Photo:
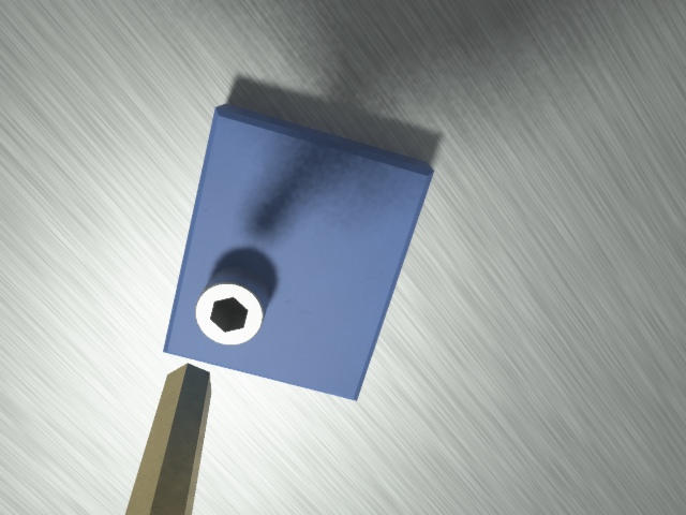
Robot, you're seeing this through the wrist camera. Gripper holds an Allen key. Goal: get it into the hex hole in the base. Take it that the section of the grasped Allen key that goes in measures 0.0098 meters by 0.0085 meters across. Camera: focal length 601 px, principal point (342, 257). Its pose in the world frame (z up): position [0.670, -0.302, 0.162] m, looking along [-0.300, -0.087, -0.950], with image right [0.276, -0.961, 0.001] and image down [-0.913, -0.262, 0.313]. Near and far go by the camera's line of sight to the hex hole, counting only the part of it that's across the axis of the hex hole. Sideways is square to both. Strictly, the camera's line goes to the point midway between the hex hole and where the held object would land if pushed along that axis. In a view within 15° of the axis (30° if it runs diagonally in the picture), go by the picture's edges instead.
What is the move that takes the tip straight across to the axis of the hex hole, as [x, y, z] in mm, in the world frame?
[2.4, -2.1, 0.0]
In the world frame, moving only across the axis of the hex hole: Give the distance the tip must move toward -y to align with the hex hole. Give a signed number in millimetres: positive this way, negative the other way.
2.1
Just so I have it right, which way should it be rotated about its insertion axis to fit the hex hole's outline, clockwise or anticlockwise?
Clockwise
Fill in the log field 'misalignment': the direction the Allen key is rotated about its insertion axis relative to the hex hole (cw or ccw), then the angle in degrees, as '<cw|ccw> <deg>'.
ccw 16
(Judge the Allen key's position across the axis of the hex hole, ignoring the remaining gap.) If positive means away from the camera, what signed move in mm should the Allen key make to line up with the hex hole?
-2.7 mm
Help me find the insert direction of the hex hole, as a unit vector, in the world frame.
[0.00, 0.00, -1.00]
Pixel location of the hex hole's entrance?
(229, 314)
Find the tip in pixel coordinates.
(190, 382)
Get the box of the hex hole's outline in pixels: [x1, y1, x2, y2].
[210, 297, 247, 332]
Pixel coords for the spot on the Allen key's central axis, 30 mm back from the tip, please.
(166, 484)
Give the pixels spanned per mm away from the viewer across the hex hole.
3.6
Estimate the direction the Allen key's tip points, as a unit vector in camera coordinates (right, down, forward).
[-0.11, -0.35, 0.93]
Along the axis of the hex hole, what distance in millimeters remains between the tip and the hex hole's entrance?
30.2 mm
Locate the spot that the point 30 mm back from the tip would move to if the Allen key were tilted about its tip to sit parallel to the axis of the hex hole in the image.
(144, 479)
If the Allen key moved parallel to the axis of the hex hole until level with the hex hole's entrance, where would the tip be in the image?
(218, 321)
